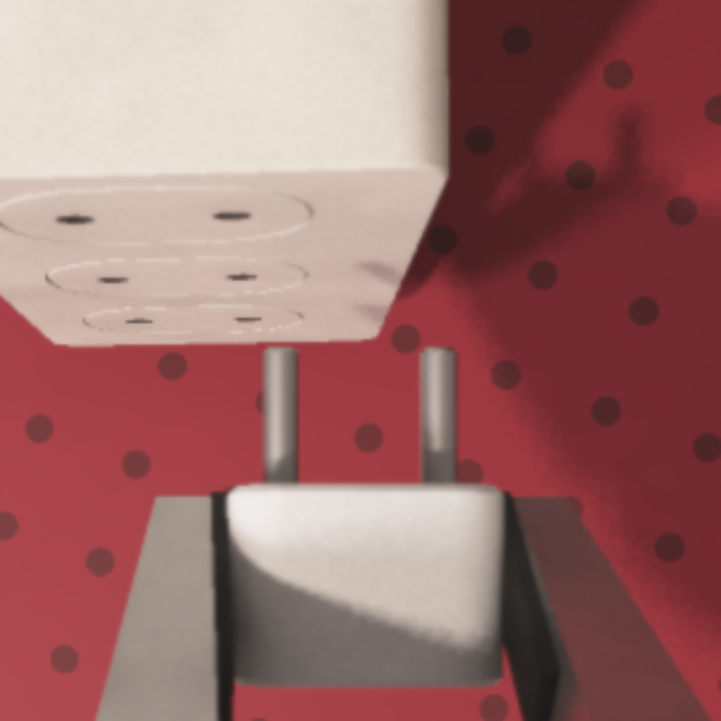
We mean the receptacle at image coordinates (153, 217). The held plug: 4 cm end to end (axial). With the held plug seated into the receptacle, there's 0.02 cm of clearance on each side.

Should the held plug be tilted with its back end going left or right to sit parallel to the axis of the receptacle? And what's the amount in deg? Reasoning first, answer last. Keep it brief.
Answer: Tip at (360, 348)
30 mm back along its center line: (360, 598)
If it were straight, that would be at (362, 598)
The difference has a component of 2.4 px left
At about 8.36 px/mm, that's 2.4 / 8.36 = 0.3 mm
Its back end leans asin(0.3 / 30) = 1° that way, so its tip points right
Answer: 1 deg right

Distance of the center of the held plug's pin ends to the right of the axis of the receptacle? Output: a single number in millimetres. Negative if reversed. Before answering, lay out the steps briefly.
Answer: Tip at (360, 348), receptacle at (153, 217)
Gap along the axis ≈ 16.1 mm
Pushed straight in, it lands at (358, 214)
Its miss has a component of 205.5 px right
Scale that way ≈ 8.32 px/mm
Offset = 205.5 / 8.32 = 24.7 mm
Answer: 24.7

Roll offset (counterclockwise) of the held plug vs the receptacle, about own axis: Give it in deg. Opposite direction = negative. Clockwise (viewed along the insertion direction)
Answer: -4

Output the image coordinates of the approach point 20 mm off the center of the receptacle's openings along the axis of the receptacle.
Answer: (155, 383)

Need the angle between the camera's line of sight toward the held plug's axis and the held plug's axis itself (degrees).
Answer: 82

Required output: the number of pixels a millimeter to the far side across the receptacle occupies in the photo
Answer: 1.9

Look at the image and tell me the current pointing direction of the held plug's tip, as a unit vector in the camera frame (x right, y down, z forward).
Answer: [0.00, -1.00, 0.00]

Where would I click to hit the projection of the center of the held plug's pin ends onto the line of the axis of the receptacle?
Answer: (154, 351)

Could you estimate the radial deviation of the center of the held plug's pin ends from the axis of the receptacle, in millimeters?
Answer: 24.7
